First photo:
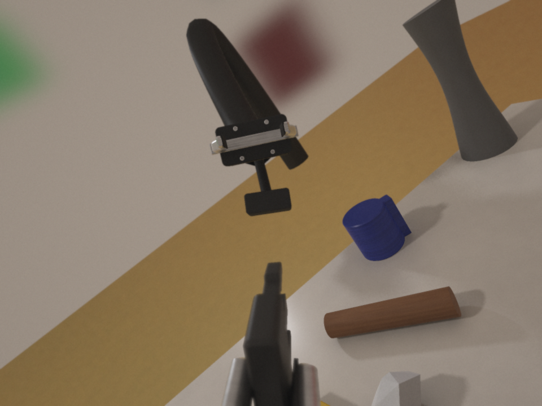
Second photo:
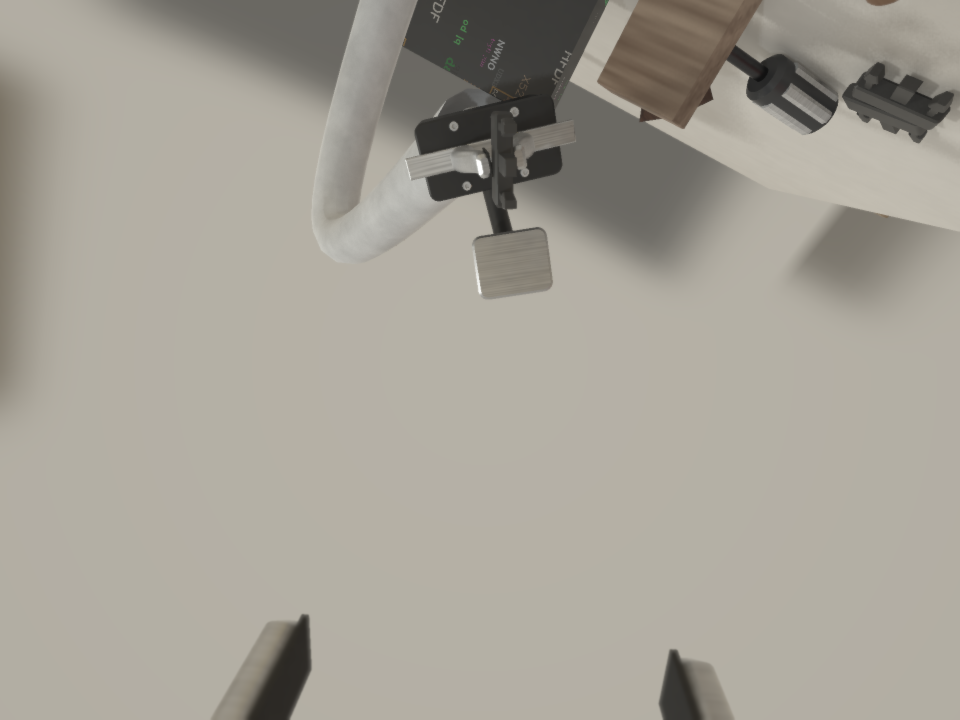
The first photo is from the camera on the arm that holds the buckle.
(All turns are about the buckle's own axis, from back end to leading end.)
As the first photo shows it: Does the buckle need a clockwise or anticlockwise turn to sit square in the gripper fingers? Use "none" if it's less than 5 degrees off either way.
clockwise
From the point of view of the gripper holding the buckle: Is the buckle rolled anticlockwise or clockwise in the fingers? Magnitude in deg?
10.6 degrees anticlockwise
